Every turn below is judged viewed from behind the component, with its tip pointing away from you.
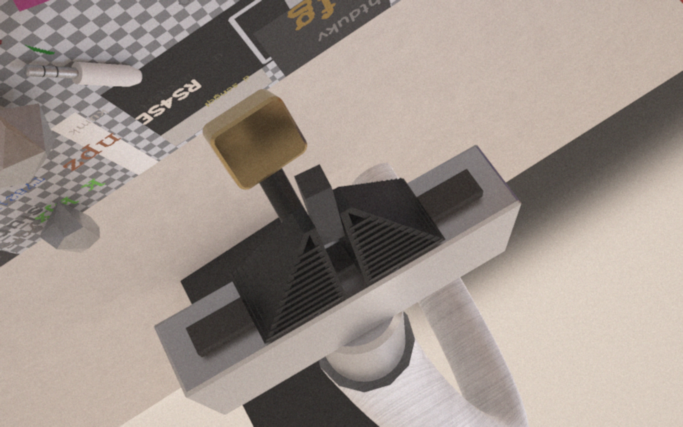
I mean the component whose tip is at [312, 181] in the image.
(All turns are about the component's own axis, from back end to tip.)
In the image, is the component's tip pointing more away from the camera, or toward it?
Toward
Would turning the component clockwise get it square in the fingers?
Yes
